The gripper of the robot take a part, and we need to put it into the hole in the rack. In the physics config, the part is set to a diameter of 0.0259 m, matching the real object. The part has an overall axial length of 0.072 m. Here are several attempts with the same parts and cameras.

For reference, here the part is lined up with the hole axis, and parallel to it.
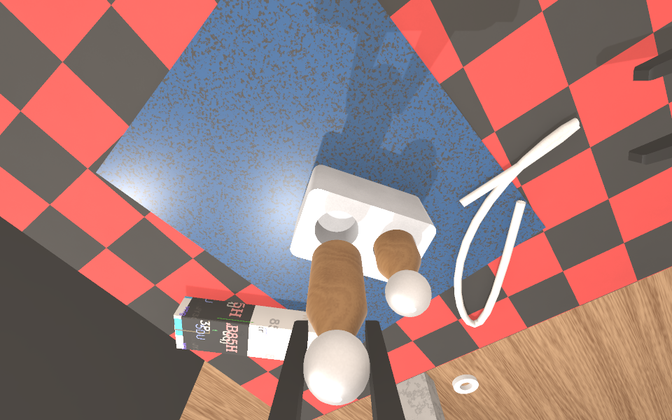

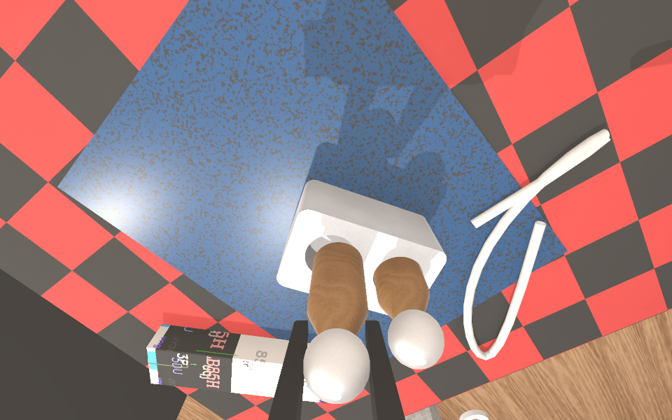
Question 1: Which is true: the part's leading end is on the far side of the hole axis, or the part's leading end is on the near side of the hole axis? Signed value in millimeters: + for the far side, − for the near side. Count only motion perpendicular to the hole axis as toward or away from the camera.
3.1
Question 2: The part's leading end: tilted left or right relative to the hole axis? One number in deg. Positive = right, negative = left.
1
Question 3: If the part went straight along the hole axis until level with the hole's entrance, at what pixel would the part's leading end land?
(338, 262)

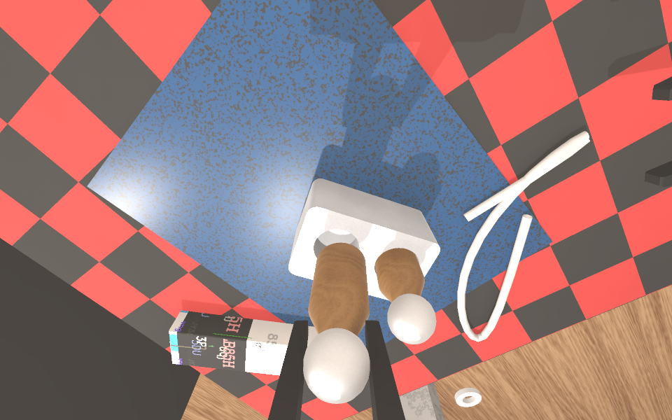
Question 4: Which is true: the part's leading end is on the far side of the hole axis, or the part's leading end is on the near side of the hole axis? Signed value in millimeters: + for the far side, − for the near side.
-3.7
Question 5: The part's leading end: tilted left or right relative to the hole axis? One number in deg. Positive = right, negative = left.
2
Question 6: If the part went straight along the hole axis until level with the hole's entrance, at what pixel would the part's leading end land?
(340, 243)
